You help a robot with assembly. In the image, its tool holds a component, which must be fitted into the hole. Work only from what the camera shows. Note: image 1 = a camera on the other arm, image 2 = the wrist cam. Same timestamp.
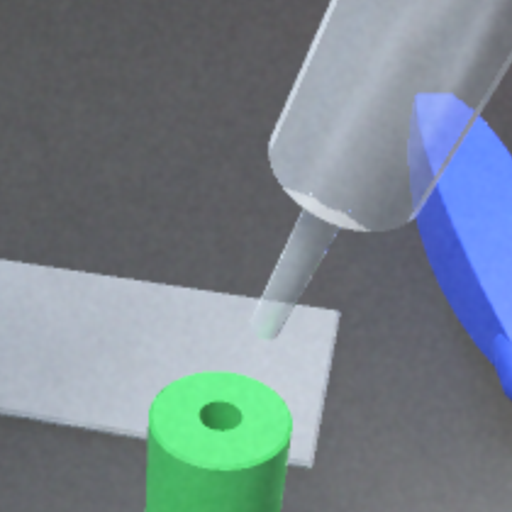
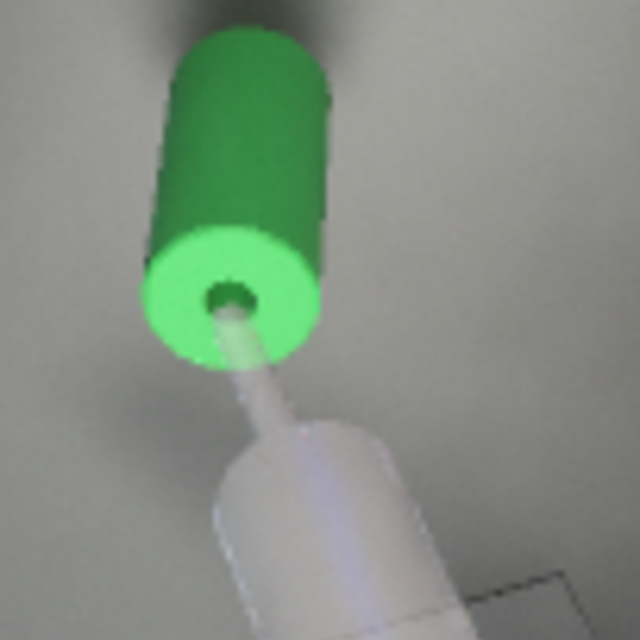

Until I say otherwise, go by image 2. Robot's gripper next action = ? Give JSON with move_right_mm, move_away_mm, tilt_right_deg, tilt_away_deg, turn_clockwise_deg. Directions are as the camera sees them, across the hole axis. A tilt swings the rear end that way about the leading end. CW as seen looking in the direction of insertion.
{"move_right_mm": -0.1, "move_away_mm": 5.0, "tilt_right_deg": -18, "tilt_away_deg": 2, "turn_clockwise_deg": 0}
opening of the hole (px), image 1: [220, 415]
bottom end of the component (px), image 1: [264, 327]
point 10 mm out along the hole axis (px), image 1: [227, 338]
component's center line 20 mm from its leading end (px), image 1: [340, 183]
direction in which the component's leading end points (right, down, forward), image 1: [-0.22, 0.55, 0.81]
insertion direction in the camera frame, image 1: [-0.01, 0.73, 0.68]
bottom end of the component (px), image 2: [230, 320]
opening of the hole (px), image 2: [230, 302]
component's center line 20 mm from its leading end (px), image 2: [299, 481]
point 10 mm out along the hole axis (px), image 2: [223, 378]
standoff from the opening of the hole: 8.9 mm
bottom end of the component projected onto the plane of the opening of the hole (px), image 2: [236, 253]
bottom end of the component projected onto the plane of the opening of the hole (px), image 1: [256, 395]
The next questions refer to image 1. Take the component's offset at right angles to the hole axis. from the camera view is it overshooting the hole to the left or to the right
to the right
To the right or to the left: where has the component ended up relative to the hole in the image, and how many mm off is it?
To the right, 3.4 mm
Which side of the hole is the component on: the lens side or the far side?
the far side
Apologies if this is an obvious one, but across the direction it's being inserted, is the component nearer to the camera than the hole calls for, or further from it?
further
